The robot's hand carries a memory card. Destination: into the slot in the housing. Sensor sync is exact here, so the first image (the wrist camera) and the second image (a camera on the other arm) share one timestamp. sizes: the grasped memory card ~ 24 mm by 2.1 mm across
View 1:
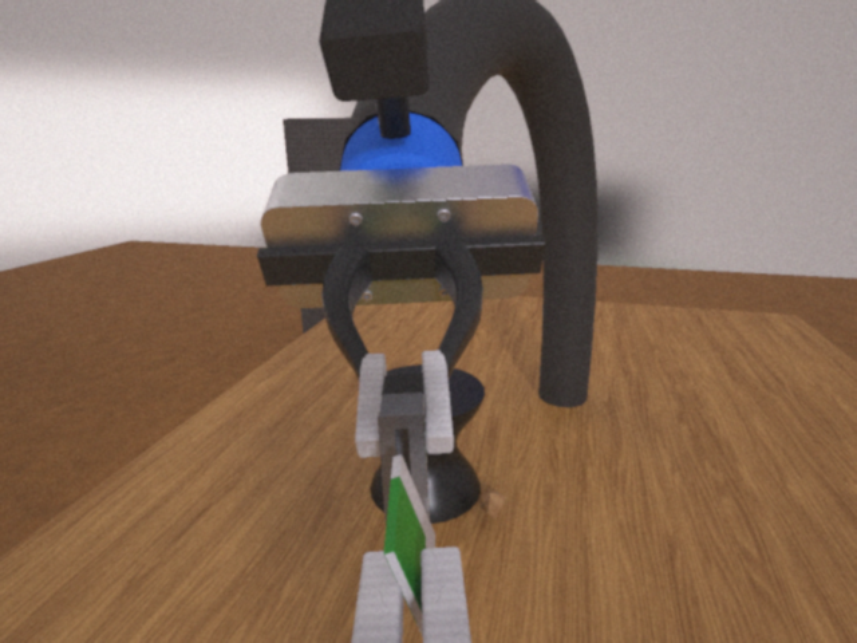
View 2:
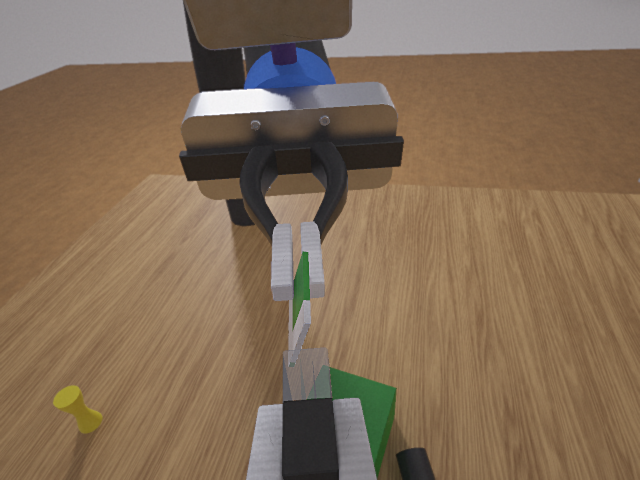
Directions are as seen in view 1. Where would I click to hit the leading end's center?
[414, 496]
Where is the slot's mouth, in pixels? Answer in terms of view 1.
[404, 473]
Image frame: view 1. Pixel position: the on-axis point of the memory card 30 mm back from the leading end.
[412, 593]
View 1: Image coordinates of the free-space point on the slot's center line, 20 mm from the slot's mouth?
[402, 520]
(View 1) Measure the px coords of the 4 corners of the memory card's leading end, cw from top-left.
[393, 456], [401, 453], [434, 533], [427, 535]
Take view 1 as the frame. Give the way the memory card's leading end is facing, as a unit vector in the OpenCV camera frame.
[-0.02, -0.31, 0.95]
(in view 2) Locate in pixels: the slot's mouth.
[308, 378]
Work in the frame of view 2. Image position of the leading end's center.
[298, 346]
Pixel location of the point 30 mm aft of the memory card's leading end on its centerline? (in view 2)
[298, 278]
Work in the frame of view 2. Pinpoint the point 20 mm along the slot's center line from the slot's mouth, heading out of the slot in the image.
[306, 322]
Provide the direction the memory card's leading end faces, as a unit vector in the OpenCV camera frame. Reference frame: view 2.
[0.05, 0.66, -0.75]
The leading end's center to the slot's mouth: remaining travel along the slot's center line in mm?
11 mm
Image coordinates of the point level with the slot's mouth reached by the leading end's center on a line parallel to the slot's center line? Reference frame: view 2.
[299, 379]
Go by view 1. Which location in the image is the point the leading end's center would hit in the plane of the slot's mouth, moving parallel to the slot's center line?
[414, 472]
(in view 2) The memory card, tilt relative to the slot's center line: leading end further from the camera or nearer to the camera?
Nearer
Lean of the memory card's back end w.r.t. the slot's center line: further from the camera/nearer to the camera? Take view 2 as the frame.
Further
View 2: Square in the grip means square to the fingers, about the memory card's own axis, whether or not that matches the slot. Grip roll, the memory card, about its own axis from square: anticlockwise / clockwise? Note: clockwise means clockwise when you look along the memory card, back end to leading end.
Anticlockwise
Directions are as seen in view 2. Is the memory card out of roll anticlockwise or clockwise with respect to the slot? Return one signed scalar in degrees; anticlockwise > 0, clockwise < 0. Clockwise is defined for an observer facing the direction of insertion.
17
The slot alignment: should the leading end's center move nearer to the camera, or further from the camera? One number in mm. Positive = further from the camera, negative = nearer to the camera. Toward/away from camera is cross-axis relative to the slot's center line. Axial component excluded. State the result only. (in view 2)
0
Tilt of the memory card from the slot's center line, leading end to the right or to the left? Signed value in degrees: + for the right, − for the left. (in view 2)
-1
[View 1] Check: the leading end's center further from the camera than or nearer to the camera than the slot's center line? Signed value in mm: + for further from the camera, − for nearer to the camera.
0
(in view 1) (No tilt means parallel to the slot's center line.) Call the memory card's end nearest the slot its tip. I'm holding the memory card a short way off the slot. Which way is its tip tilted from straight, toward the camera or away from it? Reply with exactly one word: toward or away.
toward
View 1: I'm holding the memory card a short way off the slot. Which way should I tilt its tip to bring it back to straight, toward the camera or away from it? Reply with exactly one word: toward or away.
away
